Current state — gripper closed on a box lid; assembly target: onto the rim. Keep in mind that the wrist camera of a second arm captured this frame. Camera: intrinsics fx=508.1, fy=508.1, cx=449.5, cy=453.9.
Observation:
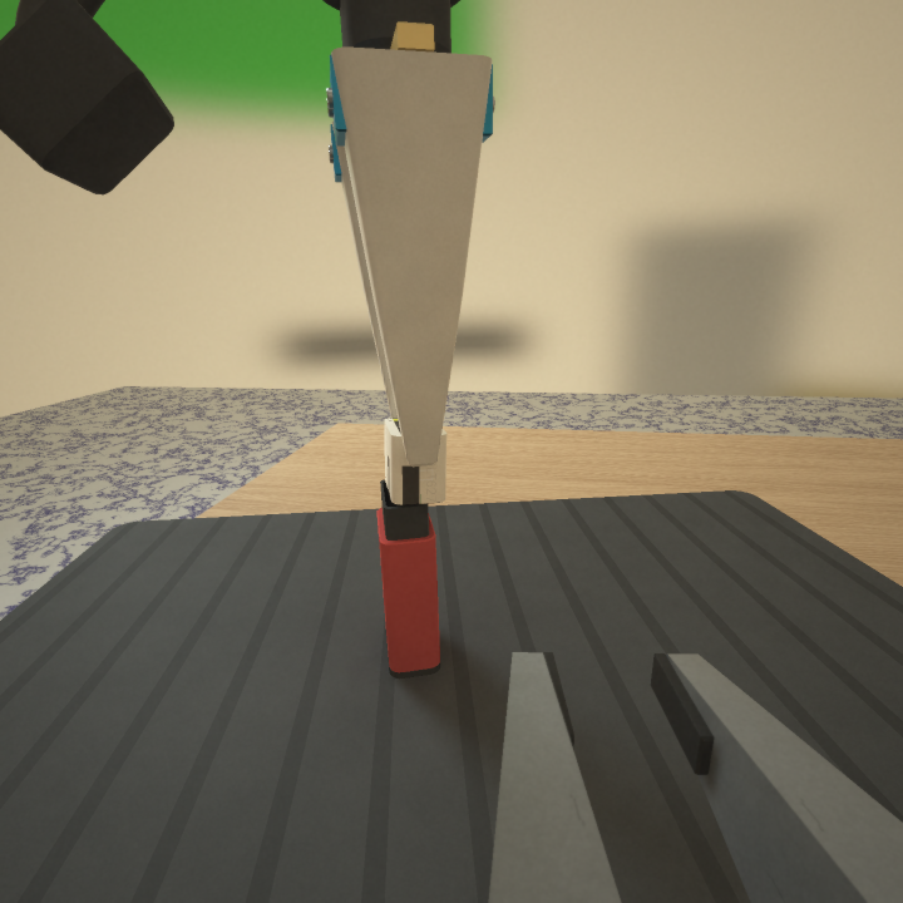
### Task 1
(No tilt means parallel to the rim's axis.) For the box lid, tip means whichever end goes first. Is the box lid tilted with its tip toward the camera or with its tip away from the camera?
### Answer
It's tilted 3.5° with its tip toward the camera.
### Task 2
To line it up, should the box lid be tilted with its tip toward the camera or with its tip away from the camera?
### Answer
Tilt it 3.5° with its tip away from the camera.
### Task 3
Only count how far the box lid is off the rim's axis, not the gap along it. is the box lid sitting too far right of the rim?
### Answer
yes
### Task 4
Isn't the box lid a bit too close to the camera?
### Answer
Yes
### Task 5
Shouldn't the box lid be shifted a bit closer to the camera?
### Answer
No
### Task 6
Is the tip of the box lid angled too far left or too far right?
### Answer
Too far left
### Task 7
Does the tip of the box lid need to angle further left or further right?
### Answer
Further right
